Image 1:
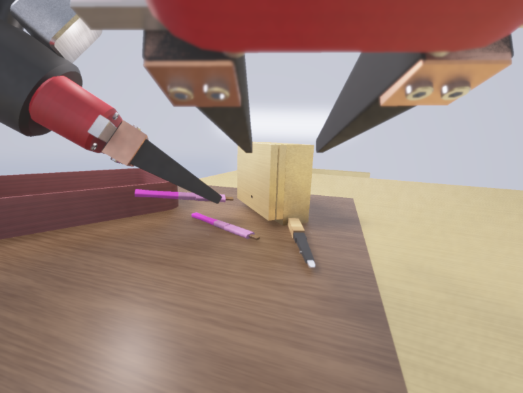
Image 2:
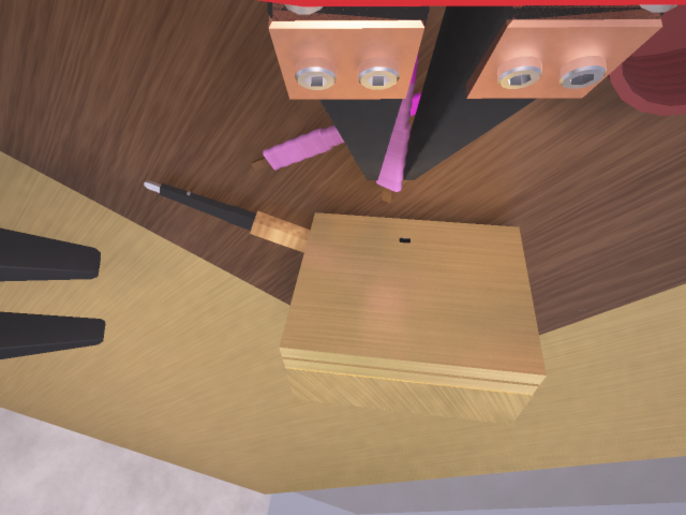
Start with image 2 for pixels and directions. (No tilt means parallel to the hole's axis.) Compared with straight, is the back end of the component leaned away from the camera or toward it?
Toward the camera

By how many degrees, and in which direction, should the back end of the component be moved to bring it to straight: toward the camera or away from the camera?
7°, away from the camera

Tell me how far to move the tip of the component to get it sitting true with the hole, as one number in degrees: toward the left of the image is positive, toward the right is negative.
-3°

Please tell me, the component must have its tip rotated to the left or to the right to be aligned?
To the right.

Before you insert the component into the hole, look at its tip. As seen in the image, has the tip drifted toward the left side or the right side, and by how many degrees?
The left side, 3 degrees

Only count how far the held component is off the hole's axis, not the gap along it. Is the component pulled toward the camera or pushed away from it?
pulled

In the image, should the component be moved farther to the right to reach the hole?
Yes

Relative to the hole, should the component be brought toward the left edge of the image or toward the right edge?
It should be brought toward the right edge.

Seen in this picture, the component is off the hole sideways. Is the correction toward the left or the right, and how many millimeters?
Toward the right, 7.6 mm

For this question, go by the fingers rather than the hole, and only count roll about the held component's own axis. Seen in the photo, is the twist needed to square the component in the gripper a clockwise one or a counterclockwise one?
It's a counterclockwise twist.

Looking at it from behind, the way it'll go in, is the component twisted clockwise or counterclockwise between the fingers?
clockwise

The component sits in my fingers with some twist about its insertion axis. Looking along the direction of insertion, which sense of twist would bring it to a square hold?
Counterclockwise
